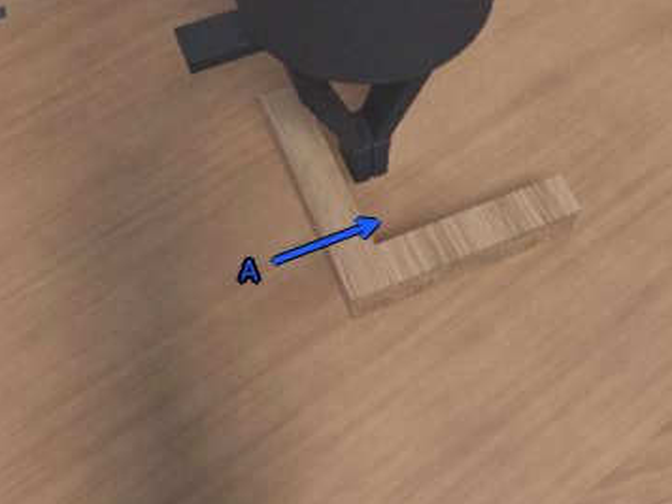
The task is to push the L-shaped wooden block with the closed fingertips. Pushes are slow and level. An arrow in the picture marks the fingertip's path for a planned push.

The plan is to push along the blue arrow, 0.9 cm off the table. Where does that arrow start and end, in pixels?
From (275, 260) to (375, 222)

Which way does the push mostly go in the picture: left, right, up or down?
right

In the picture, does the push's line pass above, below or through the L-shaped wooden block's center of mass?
Through it

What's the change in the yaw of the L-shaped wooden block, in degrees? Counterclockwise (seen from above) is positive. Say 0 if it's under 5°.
0
